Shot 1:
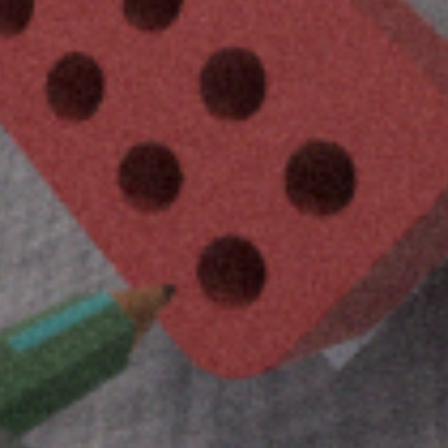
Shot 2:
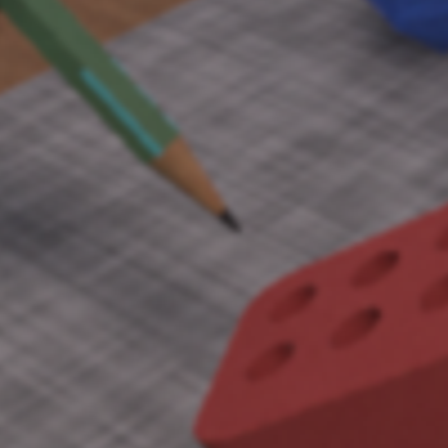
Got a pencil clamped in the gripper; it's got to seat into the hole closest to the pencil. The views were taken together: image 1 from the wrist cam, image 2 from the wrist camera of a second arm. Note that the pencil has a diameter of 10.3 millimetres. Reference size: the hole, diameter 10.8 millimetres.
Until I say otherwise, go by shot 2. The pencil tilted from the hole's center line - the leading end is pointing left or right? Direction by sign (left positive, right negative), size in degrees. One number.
-7

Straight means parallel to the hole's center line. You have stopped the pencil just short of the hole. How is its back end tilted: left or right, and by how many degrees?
Left, 7°

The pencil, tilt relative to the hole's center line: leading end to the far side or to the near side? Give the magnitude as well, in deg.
near side, 7 degrees

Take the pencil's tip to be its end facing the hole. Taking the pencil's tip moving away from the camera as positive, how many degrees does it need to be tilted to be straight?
7°
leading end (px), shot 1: [172, 288]
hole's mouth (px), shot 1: [231, 272]
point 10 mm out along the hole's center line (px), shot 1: [198, 278]
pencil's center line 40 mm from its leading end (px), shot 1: [13, 379]
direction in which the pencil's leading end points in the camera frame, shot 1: [0.36, 0.06, 0.93]
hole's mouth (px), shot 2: [292, 303]
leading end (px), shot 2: [239, 232]
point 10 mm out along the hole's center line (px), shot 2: [264, 263]
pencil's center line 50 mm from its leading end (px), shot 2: [57, 35]
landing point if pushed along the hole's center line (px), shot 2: [290, 303]
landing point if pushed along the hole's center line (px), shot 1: [232, 277]

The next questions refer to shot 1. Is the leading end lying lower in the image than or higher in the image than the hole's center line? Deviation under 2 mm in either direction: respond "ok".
ok

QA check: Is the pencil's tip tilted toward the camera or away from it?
The tip is tilted 3° away from the camera.
